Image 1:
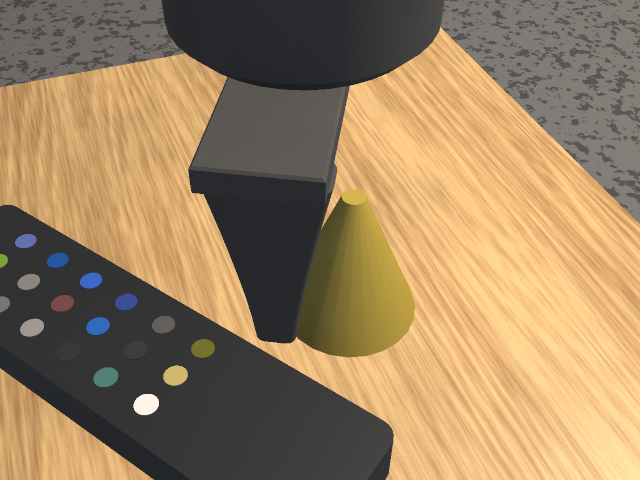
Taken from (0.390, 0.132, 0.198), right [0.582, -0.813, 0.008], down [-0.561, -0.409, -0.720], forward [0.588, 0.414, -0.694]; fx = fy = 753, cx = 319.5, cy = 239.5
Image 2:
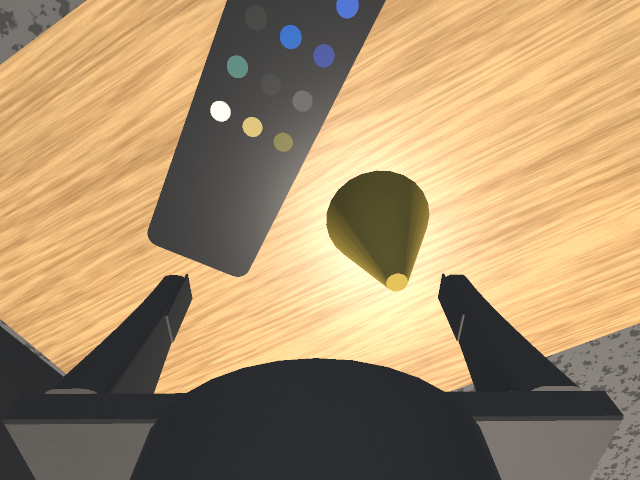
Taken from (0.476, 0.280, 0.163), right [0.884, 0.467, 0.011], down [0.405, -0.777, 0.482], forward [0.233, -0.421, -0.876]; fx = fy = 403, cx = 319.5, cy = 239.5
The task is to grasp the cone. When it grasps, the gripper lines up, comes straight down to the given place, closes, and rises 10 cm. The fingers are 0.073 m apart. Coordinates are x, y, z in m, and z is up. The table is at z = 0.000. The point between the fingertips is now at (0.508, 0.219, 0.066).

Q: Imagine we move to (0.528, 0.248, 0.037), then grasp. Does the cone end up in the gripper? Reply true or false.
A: false

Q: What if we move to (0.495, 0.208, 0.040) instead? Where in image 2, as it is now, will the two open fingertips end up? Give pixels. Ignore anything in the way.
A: (164, 253) and (372, 252)
